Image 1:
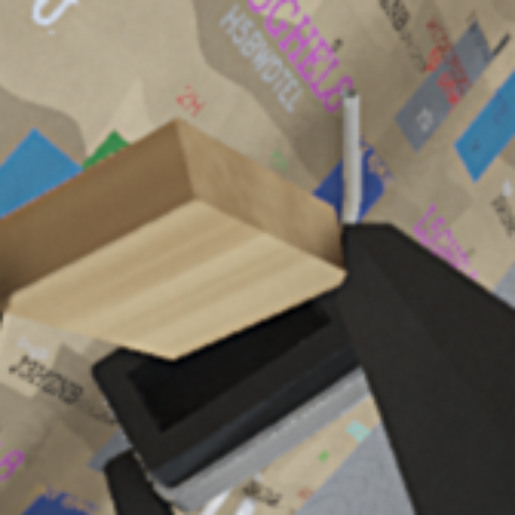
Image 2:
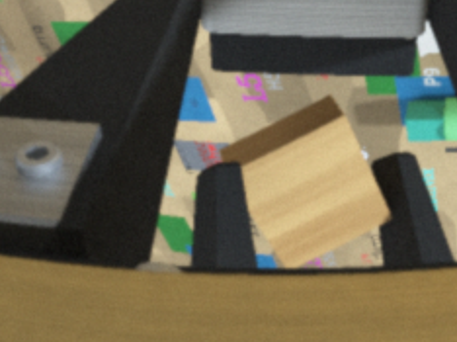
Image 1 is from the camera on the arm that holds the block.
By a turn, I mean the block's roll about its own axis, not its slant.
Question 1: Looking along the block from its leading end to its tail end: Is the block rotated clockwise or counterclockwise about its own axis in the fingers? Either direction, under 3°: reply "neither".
clockwise
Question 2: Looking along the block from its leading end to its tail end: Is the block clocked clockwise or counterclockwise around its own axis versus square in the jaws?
clockwise
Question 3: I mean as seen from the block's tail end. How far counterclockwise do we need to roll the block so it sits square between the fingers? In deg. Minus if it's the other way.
-14
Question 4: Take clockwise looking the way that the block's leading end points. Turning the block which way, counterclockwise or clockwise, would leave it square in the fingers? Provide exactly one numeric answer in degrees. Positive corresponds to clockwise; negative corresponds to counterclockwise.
14
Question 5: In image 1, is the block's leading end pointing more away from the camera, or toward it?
away
